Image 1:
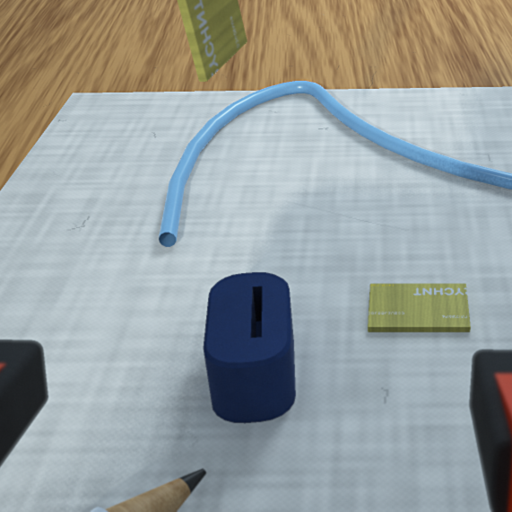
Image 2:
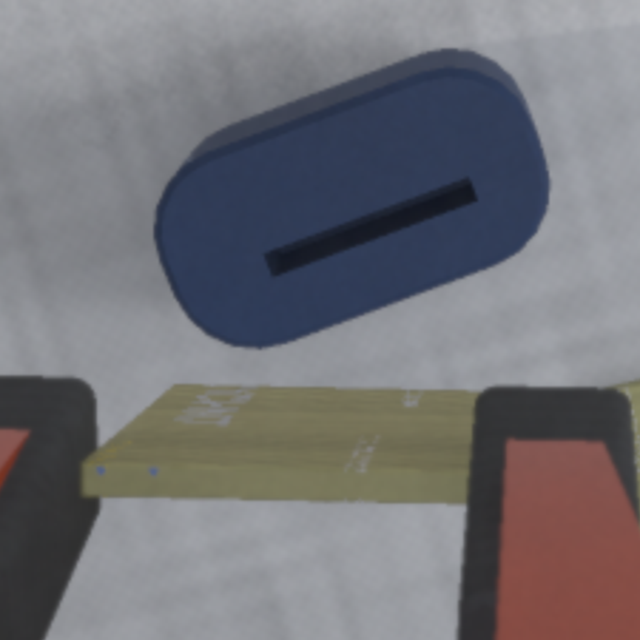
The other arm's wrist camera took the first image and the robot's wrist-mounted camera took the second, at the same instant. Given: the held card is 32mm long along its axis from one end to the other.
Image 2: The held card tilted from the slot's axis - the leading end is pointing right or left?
Right
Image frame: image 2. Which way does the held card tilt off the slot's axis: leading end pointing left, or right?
Right
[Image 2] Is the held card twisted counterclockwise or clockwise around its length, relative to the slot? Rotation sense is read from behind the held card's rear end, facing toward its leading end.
Clockwise
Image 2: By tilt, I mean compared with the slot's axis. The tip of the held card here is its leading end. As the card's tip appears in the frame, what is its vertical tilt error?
Tip tilted down
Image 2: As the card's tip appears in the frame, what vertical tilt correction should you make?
Tip tilted up
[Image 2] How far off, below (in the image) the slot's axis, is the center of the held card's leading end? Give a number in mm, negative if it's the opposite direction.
-1.1
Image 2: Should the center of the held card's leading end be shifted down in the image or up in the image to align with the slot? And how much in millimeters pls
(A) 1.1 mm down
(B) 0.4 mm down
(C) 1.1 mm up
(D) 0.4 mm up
A
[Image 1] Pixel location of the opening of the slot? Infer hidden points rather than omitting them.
(256, 310)
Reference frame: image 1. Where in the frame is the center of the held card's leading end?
(224, 61)
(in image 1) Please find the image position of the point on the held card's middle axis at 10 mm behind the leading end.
(214, 21)
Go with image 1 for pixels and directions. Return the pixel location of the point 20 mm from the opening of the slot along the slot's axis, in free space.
(250, 251)
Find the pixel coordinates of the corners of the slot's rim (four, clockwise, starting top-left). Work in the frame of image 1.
(252, 286), (262, 286), (261, 337), (250, 337)
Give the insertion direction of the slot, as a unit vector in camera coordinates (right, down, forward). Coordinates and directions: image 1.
[0.01, 0.84, 0.53]
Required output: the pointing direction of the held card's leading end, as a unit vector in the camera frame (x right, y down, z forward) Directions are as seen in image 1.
[0.14, 0.83, 0.54]
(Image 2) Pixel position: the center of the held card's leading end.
(330, 400)
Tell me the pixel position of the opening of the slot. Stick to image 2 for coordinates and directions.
(370, 227)
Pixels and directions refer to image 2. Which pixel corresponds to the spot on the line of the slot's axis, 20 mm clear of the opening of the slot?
(363, 265)
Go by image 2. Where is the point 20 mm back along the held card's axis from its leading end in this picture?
(299, 448)
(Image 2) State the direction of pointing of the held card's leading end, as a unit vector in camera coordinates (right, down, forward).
[-0.01, -0.05, 1.00]
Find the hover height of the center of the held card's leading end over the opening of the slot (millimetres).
74.1 mm
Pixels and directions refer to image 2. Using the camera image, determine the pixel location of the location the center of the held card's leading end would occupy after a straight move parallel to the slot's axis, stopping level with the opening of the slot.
(366, 217)
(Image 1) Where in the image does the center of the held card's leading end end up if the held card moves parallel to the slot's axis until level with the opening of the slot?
(252, 311)
